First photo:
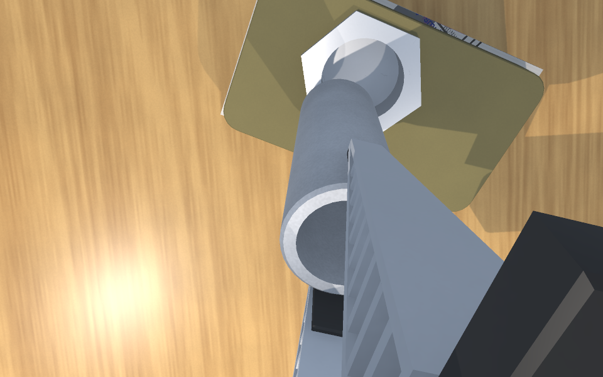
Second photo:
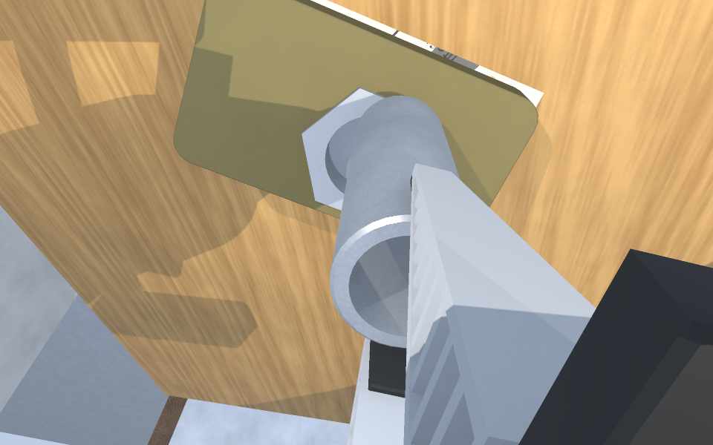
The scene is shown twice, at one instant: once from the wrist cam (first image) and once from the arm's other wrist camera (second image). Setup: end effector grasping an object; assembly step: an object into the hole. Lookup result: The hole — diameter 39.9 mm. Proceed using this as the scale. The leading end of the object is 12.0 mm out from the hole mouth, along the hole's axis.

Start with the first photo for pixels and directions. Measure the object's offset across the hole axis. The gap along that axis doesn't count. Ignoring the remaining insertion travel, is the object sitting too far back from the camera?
Yes.
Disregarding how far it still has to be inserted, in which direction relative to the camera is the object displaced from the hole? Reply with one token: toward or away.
away
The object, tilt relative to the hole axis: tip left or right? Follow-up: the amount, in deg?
0 degrees
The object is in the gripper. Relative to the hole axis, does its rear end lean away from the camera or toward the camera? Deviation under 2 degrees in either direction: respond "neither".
neither
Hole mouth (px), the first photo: [362, 81]
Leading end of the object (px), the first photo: [337, 116]
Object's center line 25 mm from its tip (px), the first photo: [338, 135]
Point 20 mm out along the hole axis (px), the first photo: [365, 92]
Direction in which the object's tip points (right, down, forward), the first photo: [0.06, -0.47, 0.88]
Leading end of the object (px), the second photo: [399, 139]
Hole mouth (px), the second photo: [370, 161]
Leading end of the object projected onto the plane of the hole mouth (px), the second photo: [398, 130]
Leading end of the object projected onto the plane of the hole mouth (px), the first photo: [336, 108]
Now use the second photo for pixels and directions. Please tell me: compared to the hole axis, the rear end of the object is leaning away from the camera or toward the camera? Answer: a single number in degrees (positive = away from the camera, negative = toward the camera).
0
